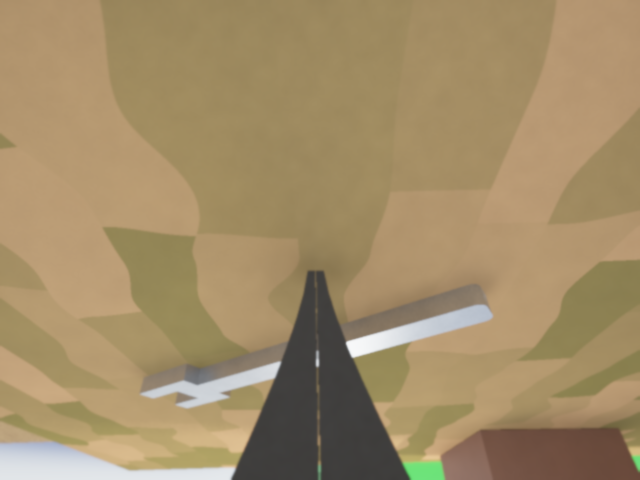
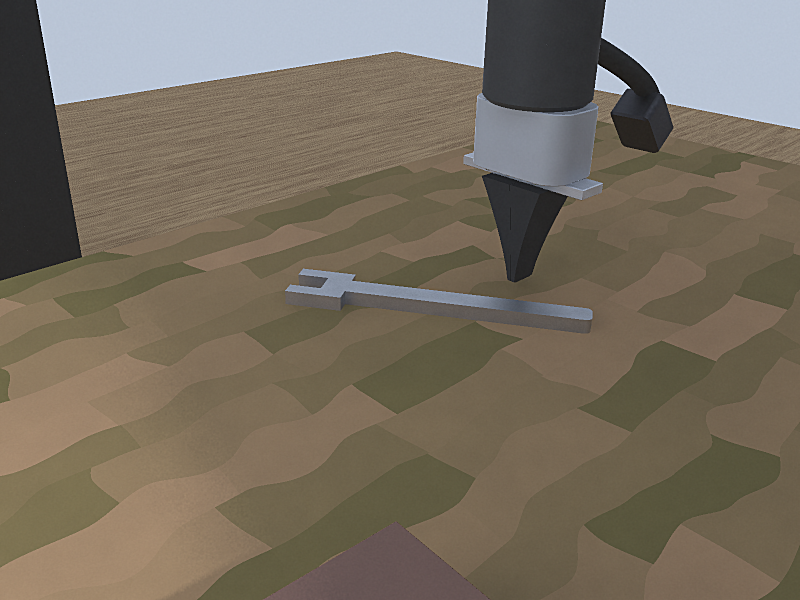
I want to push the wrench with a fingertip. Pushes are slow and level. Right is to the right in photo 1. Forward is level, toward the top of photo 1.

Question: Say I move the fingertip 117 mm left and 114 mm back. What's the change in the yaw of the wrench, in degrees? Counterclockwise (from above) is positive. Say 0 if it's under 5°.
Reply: 0

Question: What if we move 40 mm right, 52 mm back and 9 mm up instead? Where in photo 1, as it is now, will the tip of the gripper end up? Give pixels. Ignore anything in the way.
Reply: [411, 364]

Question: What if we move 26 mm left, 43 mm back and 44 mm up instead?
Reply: [244, 461]
